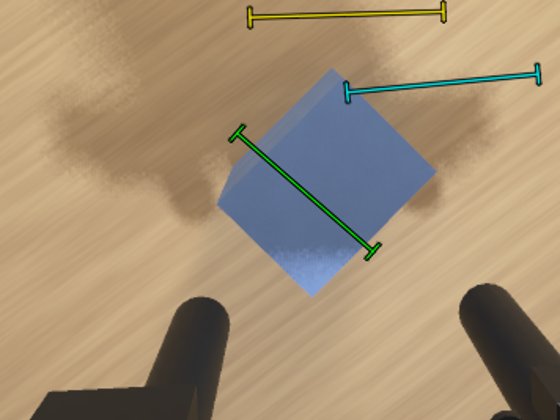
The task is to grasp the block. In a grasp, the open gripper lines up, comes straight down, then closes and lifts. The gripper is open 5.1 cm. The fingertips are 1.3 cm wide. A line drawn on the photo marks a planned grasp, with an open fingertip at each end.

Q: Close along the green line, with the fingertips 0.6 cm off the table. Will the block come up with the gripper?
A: Yes.
